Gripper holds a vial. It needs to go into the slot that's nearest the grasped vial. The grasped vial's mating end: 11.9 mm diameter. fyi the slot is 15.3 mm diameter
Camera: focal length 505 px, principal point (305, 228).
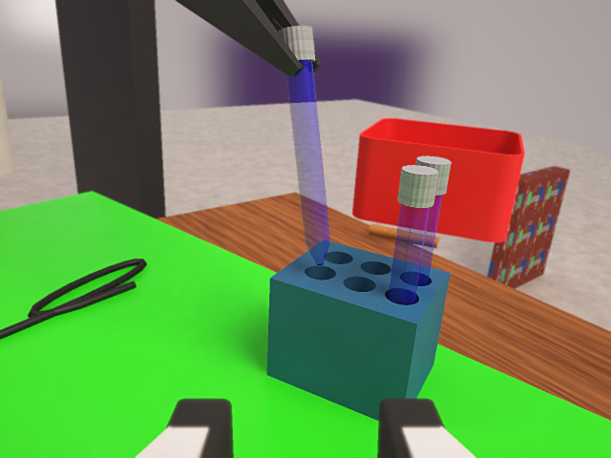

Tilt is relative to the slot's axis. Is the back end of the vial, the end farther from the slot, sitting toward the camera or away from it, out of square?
Away from it

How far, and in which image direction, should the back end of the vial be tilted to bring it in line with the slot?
10° to the right

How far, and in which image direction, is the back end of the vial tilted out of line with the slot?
10° to the left

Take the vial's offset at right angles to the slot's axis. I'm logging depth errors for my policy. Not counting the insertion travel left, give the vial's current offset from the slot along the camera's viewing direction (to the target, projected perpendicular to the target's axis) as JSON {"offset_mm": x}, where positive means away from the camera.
{"offset_mm": -4.5}
